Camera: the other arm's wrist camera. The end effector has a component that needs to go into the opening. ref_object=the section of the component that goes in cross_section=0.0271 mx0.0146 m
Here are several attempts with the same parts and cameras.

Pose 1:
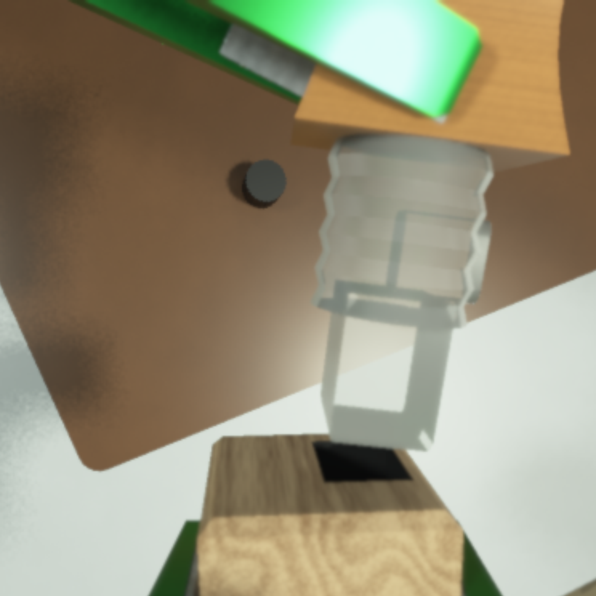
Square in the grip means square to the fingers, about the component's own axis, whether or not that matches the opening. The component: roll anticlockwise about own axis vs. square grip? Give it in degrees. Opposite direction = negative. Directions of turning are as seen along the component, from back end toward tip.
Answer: 0
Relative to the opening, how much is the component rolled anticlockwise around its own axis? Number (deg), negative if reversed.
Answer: -2
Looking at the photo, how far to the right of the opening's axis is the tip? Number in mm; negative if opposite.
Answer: 1.9

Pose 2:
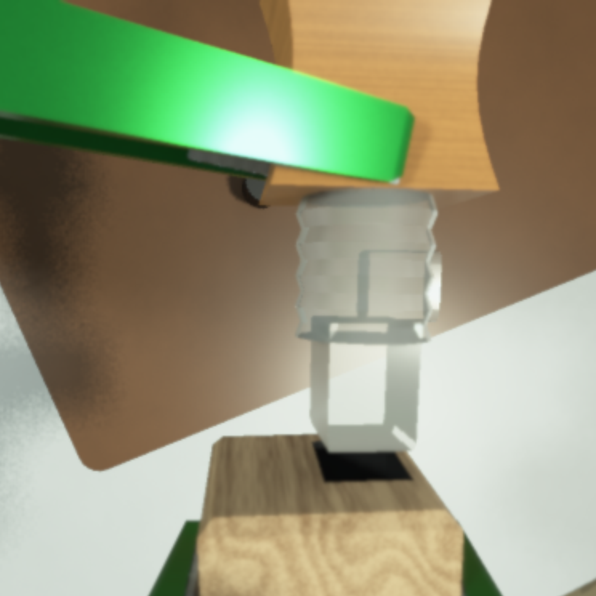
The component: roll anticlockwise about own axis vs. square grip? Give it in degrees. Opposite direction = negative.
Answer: 0
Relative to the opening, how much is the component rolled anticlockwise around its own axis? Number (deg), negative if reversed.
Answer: 2
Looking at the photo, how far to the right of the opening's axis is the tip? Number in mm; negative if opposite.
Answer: 0.0
